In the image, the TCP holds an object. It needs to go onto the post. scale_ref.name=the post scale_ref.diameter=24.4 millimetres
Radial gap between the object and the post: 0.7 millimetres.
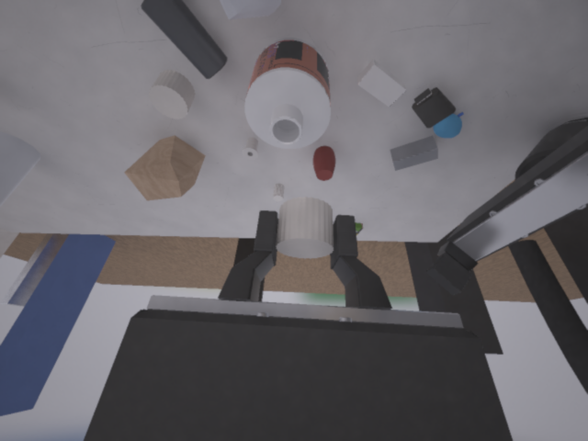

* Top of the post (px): [286, 131]
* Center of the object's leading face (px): [305, 211]
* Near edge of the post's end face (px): [286, 117]
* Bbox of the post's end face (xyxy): [270, 117, 301, 144]
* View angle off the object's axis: 60.2°
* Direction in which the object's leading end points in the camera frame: [0.06, -0.88, 0.47]
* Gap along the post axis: 67.2 mm
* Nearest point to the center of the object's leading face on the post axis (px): [277, 208]
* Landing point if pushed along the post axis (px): [308, 134]
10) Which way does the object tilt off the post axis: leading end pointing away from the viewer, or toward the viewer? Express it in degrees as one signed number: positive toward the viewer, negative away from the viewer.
2.1
